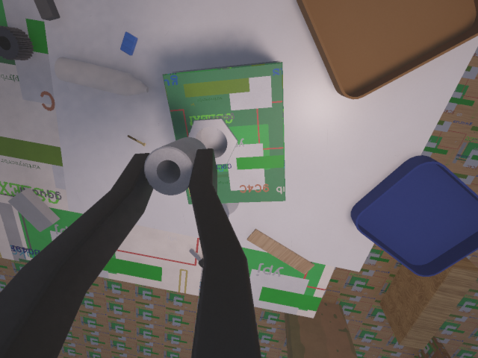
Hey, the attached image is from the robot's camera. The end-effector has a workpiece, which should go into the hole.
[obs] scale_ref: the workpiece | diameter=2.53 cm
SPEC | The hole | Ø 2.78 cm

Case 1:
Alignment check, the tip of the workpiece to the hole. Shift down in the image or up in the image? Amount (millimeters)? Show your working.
Leading end at [189, 156], hole at [211, 143]
Gap along the axis ≈ 46.5 mm
Pushed straight in, it lands at [204, 137]
Its miss has a component of 5.3 px up in the image
Scale that way ≈ 1.16 px/mm
Offset = 5.3 / 1.16 = 4.6 mm
=> 4.6 mm down
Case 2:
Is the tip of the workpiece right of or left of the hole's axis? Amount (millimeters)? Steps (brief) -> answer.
Leading end at [189, 156], hole at [211, 143]
Gap along the axis ≈ 46.5 mm
Pushed straight in, it lands at [204, 137]
Its miss has a component of 6.0 px left
Scale that way ≈ 1.17 px/mm
Offset = 6.0 / 1.17 = 5.1 mm
=> 5.1 mm left
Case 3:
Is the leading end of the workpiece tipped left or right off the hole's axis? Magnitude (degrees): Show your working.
Leading end at [189, 156]
30 mm back along its center line: [177, 165]
If it were straight, that would be at [174, 173]
The difference has a component of 2.8 px right
At about 1.74 px/mm, that's 2.8 / 1.74 = 1.6 mm
Its back end leans asin(1.6 / 30) = 3° that way, so its leading end points left
=> 3 degrees left
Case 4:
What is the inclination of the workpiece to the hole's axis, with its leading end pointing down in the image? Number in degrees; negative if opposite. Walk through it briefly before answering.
Leading end at [189, 156]
30 mm back along its center line: [177, 165]
If it were straight, that would be at [174, 173]
The difference has a component of 8.1 px up in the image
At about 1.66 px/mm, that's 8.1 / 1.66 = 4.9 mm
Its back end leans asin(4.9 / 30) = 9° that way, so its leading end points down in the image
=> +9
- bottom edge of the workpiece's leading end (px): [190, 174]
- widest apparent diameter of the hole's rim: 33 px
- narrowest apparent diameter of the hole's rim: 31 px
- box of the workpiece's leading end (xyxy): [170, 137, 208, 174]
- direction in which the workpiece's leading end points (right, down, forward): [0.04, -0.26, 0.96]
